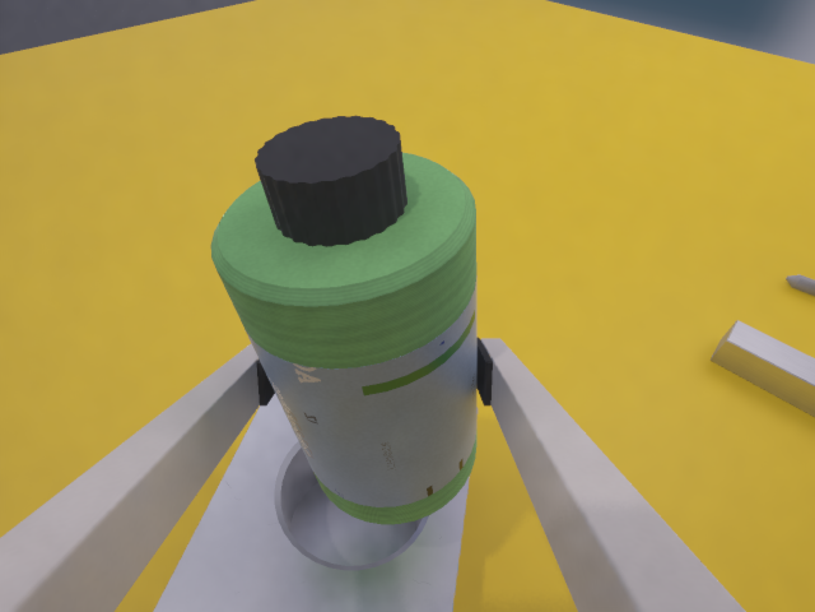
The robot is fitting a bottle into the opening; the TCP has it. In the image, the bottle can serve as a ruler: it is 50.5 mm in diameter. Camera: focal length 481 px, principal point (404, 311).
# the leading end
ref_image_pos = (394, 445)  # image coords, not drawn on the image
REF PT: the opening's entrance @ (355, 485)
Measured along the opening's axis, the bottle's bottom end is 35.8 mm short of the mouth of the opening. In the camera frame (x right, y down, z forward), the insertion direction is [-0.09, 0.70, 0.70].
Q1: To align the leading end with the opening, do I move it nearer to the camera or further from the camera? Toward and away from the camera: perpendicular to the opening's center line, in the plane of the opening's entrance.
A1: further
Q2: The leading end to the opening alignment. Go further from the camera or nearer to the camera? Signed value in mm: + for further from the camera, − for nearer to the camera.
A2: +2.8
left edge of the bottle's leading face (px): (322, 446)
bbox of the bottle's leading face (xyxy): [321, 385, 469, 520]
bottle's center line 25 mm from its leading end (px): (384, 397)
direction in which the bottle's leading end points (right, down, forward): [0.10, 0.72, 0.69]
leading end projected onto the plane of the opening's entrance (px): (387, 495)
